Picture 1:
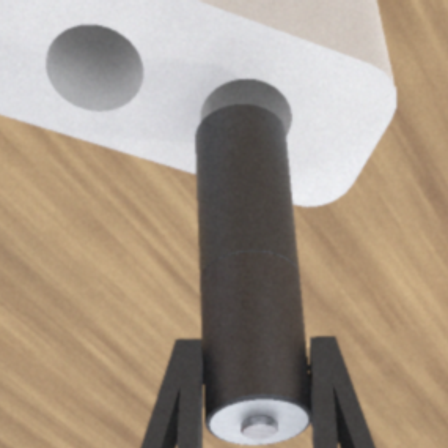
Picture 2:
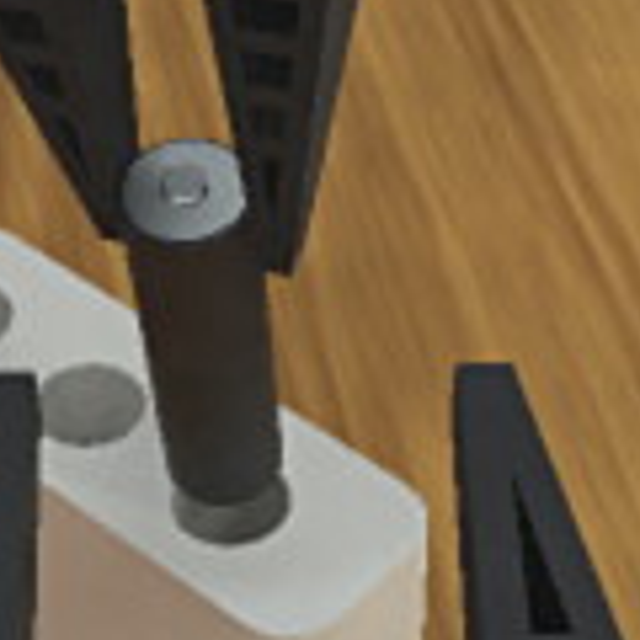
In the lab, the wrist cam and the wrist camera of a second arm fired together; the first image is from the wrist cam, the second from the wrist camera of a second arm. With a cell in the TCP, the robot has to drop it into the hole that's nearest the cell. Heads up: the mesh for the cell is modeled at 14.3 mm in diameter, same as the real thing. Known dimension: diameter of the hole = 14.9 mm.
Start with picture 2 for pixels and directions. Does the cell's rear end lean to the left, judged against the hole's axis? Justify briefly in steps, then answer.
Leading end at (224, 457)
50 mm back along its center line: (185, 189)
If it were straight, that would be at (206, 126)
The difference has a component of 24.0 px to the left
At about 9.84 px/mm, that's 24.0 / 9.84 = 2.4 mm
Its rear end leans asin(2.4 / 50) = 3° that way, so its leading end points to the right
Final answer: yes

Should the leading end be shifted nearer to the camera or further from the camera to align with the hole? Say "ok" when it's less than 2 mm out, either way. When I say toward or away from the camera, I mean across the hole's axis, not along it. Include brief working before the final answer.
Picture 2: leading end at (224, 457), hole at (230, 500)
Picture 1: leading end at (240, 136), hole at (246, 119)
Let g be the gap along the axis, d the offset away from picture 2's camera, and s the offset to the right in picture 2
s ≈ -0.5 mm
In picture 2 it looks 5.1 mm out along the axis: 0.67 g + 0.74 d = 5.1
In picture 1 it looks 2.5 mm out along the axis: 0.57 g - 0.76 d - 0.3 s = 2.5
Solving: g = 6.0 mm, d = 1.4 mm
Final answer: ok

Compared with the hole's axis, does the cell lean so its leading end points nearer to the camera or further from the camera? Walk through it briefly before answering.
Leading end at (224, 457)
50 mm back along its center line: (185, 189)
If it were straight, that would be at (206, 126)
The difference has a component of 55.5 px nearer to the camera
At about 6.25 px/mm, that's 55.5 / 6.25 = 8.9 mm
Its rear end leans asin(8.9 / 50) = 10° that way, so its leading end points further from the camera
Final answer: further
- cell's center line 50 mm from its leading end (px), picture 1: (259, 423)
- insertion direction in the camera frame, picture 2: [0.03, 0.67, 0.74]
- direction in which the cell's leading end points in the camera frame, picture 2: [0.07, 0.52, 0.85]
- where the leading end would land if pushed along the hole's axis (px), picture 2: (226, 491)
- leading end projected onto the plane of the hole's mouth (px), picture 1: (239, 113)

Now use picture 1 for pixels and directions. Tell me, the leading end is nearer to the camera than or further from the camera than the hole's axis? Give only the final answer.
nearer

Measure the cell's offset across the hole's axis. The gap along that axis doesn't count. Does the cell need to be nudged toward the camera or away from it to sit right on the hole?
Away from it

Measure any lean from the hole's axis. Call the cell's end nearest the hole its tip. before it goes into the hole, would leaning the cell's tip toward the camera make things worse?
yes

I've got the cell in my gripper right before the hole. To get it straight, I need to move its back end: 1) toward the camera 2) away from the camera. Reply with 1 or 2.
1
